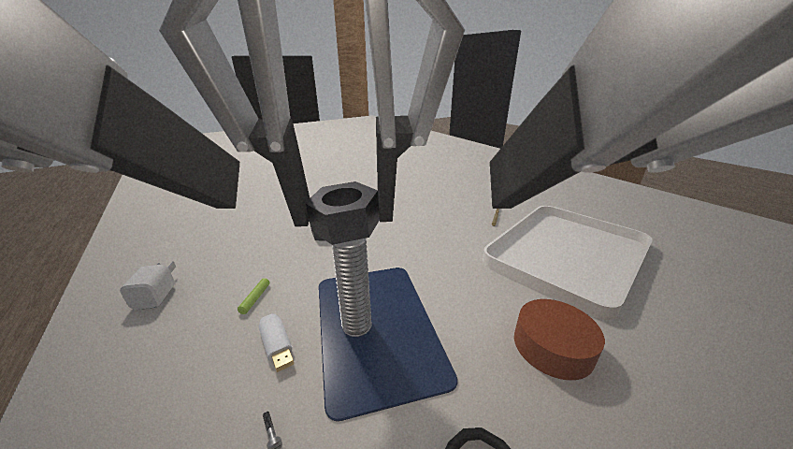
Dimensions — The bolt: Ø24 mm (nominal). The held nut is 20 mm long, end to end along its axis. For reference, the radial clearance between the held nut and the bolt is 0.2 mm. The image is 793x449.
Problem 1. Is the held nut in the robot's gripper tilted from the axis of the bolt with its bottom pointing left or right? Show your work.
Bottom at [347, 225]
20 mm back along its center line: [342, 197]
If it were straight, that would be at [344, 196]
The difference has a component of 2.3 px left
At about 1.67 px/mm, that's 2.3 / 1.67 = 1.4 mm
Its upper end leans asin(1.4 / 20) = 4° that way, so its bottom points right
So: right
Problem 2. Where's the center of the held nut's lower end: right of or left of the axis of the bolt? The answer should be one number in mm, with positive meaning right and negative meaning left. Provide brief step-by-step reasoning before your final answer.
Bottom at [347, 225], bolt at [348, 237]
Gap along the axis ≈ 12.3 mm
Pushed straight on, it lands at [348, 241]
Its miss has a component of 0.4 px left
Scale that way ≈ 1.52 px/mm
Offset = 0.4 / 1.52 = 0.3 mm
So: -0.3
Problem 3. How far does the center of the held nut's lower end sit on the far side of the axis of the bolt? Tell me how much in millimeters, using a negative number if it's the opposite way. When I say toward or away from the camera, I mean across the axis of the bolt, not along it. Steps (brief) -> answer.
Bottom at [347, 225], bolt at [348, 237]
Gap along the axis ≈ 12.3 mm
Pushed straight on, it lands at [348, 241]
Its miss has a component of 3.6 px towards the camera
Scale that way ≈ 0.77 px/mm
Offset = 3.6 / 0.77 = 4.7 mm
So: -4.7
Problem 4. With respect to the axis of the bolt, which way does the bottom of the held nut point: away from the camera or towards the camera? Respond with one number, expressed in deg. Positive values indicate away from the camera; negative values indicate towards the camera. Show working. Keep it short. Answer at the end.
If it were straight, the held nut would be seen about 62° from end-on
It's seen about 59° from end-on
Its upper end leans 62 - 59 = 3° towards the camera, so its bottom points away from the camera
So: 3
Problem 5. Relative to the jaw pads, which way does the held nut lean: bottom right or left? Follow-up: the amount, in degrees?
right, 4°
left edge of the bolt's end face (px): [332, 239]
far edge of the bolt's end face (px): [347, 230]
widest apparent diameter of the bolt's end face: 33 px
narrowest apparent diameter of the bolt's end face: 16 px
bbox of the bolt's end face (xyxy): [332, 229, 364, 246]
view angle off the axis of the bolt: 60°
